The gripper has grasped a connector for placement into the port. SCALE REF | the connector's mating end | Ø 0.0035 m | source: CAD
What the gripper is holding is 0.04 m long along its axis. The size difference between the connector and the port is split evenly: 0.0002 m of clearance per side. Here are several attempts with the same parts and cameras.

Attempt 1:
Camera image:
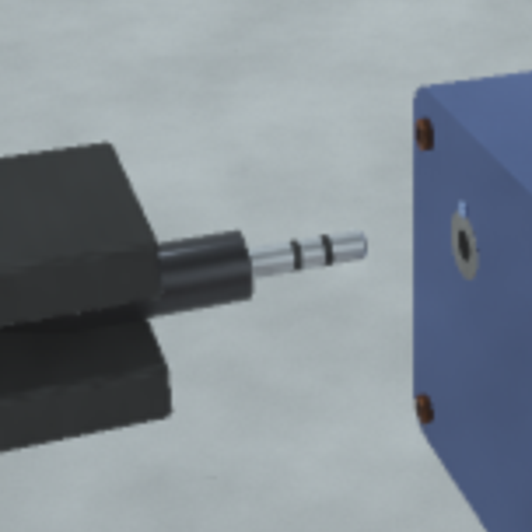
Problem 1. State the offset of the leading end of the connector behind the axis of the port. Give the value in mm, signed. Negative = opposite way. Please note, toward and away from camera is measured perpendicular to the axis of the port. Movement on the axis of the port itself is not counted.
-1.3
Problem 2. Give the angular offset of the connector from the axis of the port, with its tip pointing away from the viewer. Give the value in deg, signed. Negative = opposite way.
0.0
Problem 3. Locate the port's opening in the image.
[464, 245]
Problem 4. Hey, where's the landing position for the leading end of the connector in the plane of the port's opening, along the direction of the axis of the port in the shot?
[464, 226]

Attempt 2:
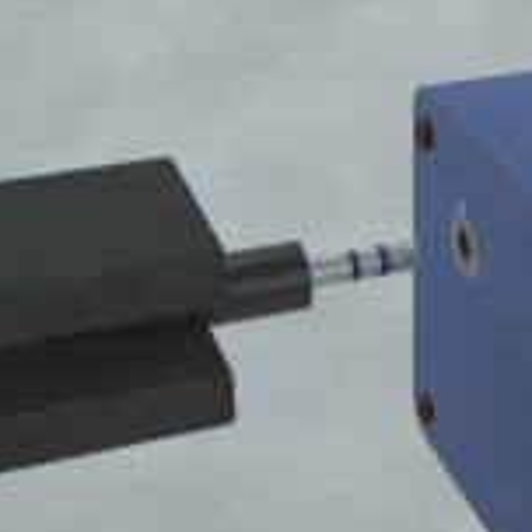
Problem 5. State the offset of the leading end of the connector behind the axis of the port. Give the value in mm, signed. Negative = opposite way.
0.0
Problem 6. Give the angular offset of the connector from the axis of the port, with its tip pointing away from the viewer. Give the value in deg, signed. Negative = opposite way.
0.0
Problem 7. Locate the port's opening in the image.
[464, 245]
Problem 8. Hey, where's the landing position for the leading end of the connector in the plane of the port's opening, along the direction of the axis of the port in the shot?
[464, 245]

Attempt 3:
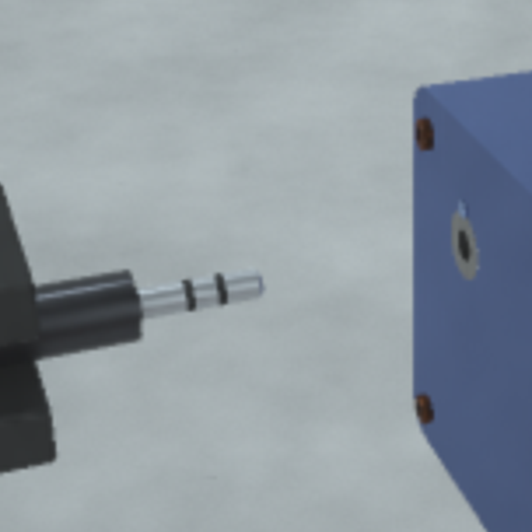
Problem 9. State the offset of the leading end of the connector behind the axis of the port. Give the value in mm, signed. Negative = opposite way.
0.0
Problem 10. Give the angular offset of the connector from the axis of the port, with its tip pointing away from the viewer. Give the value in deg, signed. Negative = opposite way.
0.0
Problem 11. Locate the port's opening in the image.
[464, 245]
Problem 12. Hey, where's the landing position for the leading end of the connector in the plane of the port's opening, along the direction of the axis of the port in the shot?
[464, 245]
